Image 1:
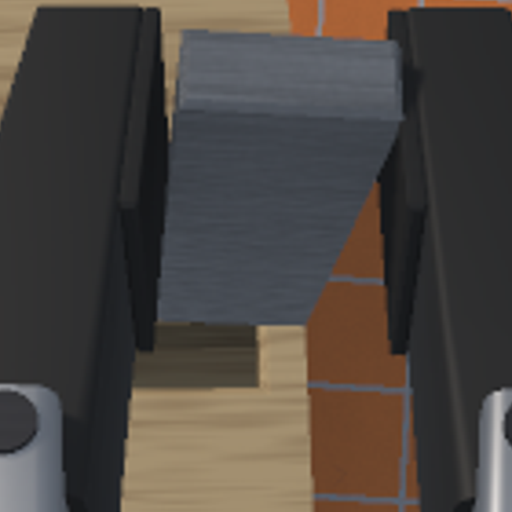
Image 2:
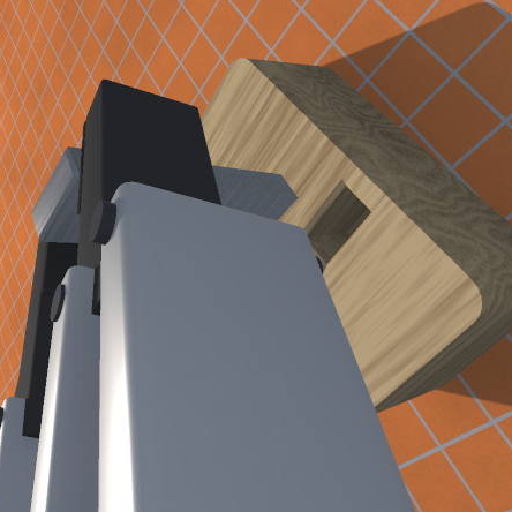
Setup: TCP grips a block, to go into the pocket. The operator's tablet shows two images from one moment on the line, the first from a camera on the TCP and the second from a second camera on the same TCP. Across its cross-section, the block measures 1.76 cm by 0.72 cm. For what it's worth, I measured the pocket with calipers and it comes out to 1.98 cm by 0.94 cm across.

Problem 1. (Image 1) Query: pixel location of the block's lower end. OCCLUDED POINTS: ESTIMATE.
(229, 296)

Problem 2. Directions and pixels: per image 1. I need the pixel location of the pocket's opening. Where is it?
(187, 354)

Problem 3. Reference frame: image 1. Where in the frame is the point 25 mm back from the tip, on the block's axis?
(252, 217)

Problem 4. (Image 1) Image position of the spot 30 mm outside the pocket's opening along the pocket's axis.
(179, 304)

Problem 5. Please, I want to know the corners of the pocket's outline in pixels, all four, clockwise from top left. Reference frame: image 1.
(114, 322), (258, 319), (260, 385), (115, 388)

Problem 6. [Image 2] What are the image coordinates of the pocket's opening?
(333, 226)

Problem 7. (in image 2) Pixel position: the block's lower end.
(268, 212)

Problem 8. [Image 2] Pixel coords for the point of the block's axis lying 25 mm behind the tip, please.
(183, 205)

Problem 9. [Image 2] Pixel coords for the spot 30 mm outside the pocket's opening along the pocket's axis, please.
(249, 236)

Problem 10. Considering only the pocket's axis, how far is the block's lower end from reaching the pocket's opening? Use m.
0.0266 m

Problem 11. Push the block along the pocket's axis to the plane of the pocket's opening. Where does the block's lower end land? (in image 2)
(341, 205)

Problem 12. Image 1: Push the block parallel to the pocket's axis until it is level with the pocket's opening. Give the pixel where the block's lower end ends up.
(229, 341)

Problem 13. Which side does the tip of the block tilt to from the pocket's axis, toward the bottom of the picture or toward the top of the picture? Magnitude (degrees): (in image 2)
7 deg down

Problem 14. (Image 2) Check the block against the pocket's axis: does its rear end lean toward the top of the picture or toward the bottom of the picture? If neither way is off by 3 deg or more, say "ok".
up

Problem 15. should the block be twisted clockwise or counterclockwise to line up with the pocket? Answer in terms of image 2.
counterclockwise

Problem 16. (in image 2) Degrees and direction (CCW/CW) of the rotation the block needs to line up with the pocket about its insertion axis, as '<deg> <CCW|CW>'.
3 CCW

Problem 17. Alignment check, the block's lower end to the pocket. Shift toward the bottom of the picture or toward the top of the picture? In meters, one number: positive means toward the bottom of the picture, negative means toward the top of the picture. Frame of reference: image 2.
0.0049

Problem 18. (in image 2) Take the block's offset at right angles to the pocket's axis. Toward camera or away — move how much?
3.5 mm away from the camera.

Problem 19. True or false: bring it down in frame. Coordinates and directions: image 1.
True
